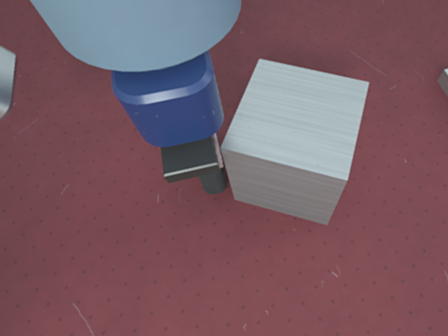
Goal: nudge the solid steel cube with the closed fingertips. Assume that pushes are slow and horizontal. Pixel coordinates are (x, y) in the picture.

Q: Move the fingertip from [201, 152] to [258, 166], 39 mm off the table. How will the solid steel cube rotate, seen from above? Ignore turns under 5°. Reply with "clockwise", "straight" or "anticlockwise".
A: anticlockwise
